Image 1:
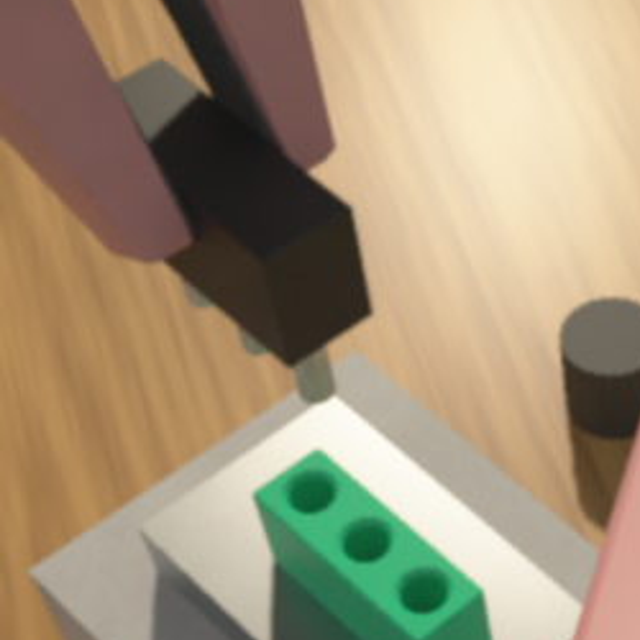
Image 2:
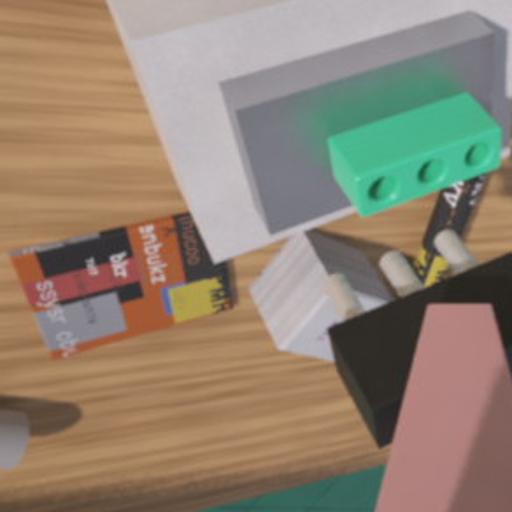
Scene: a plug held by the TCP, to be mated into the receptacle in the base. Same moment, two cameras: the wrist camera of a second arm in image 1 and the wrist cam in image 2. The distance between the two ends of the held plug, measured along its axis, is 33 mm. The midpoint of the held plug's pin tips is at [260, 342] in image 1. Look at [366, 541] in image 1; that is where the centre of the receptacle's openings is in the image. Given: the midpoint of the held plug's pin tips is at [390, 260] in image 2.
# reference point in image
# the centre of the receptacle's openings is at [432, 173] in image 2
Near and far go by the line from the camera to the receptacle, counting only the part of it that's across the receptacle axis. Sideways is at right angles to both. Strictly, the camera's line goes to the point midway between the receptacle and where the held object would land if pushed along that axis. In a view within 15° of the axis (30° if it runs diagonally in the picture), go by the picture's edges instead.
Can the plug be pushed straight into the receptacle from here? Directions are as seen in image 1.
Not yet. Shift the plug 6.5 mm right and 19.9 mm toward the camera. Then slide it straight in.
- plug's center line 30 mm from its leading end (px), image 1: [214, 174]
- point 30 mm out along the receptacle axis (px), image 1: [330, 401]
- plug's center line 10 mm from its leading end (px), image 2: [413, 293]
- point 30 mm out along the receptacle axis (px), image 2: [501, 259]
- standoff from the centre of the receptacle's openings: 22.1 mm
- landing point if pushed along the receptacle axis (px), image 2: [345, 192]
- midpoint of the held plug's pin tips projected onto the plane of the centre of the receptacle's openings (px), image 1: [290, 445]
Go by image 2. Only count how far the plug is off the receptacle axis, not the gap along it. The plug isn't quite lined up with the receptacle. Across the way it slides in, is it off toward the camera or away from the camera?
toward
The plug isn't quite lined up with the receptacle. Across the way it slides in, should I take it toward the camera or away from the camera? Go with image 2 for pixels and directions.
away
